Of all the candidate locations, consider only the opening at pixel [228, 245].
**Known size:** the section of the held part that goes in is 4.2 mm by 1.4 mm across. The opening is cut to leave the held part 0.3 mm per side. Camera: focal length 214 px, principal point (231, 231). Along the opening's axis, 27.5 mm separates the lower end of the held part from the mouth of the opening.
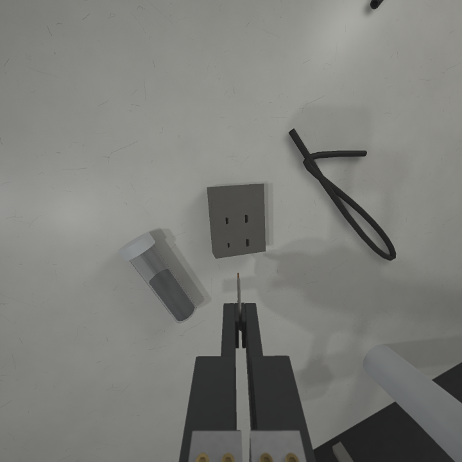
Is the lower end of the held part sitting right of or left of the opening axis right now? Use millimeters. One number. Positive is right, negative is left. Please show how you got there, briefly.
Tip at (238, 274), opening at (228, 245)
Gap along the axis ≈ 27.5 mm
Pushed straight in, it lands at (230, 263)
Its miss has a component of 1.5 px right
Scale that way ≈ 1.0 px/mm
Offset = 1.5 / 1.0 = 1.5 mm
So: +1.5
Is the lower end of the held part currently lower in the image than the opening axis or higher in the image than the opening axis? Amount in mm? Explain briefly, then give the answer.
Tip at (238, 274), opening at (228, 245)
Gap along the axis ≈ 27.5 mm
Pushed straight in, it lands at (230, 263)
Its miss has a component of 18.3 px down in the image
Scale that way ≈ 0.98 px/mm
Offset = 18.3 / 0.98 = 18.7 mm
So: 18.7 mm lower
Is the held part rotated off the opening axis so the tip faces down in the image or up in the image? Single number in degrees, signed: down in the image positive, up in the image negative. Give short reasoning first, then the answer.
Tip at (238, 274)
50 mm back along its center line: (240, 320)
If it were straight, that would be at (260, 305)
The difference has a component of 15.0 px down in the image
At about 1.39 px/mm, that's 15.0 / 1.39 = 10.8 mm
Its tail end leans asin(10.8 / 50) = 12° that way, so its tip points up in the image
So: -12
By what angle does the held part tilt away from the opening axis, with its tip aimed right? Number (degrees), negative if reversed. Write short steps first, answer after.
Tip at (238, 274)
50 mm back along its center line: (240, 320)
If it were straight, that would be at (260, 305)
The difference has a component of 18.8 px left
At about 1.48 px/mm, that's 18.8 / 1.48 = 12.7 mm
Its tail end leans asin(12.7 / 50) = 15° that way, so its tip points right
So: +15
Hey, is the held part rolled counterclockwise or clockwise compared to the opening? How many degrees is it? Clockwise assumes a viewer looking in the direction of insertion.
Can't tell exactly from this view: probably between 24 degrees clockwise and 32 degrees counterclockwise. A closer look or another angle would help.
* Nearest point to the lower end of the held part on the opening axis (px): (236, 253)
